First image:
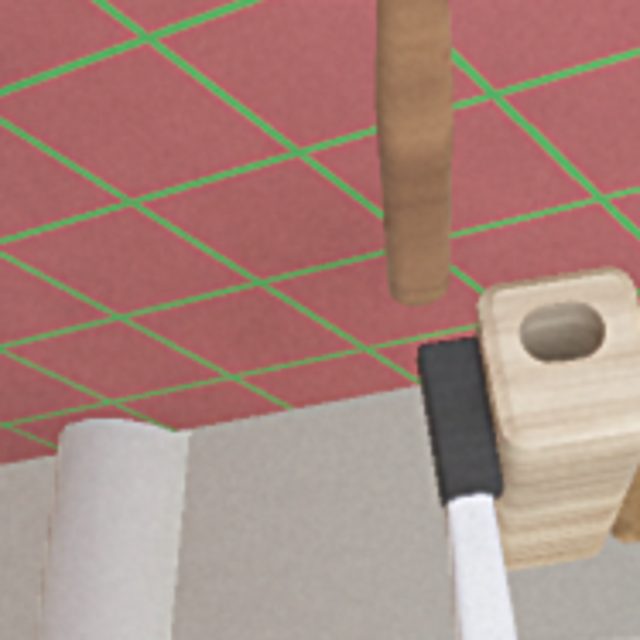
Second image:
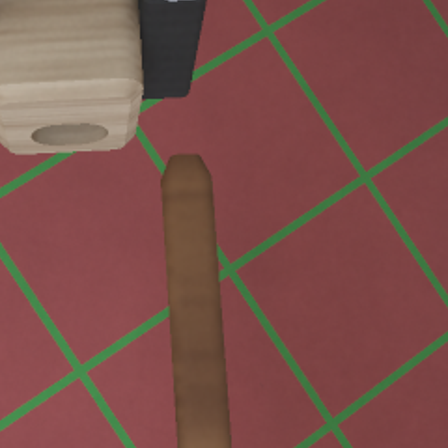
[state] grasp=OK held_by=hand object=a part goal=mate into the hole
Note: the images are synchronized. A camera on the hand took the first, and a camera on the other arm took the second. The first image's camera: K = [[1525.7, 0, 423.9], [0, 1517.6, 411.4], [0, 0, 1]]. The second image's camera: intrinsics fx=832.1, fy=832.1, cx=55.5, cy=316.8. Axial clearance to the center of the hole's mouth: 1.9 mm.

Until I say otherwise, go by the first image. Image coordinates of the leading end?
(419, 295)

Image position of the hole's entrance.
(562, 332)

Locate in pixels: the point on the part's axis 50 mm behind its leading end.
(415, 127)

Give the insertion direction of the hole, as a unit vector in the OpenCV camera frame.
[0.01, 0.33, 0.95]

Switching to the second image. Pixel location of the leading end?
(184, 157)

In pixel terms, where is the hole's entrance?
(69, 134)

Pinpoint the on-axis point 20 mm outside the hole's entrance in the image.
(75, 251)

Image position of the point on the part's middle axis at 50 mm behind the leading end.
(204, 443)

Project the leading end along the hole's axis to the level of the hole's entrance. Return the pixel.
(184, 146)

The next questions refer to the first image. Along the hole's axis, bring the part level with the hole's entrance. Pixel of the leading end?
(419, 300)

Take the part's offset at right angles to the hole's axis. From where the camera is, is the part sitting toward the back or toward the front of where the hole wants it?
back

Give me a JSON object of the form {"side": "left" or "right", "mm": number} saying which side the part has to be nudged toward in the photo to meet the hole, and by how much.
{"side": "right", "mm": 22}

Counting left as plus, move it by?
-22 mm
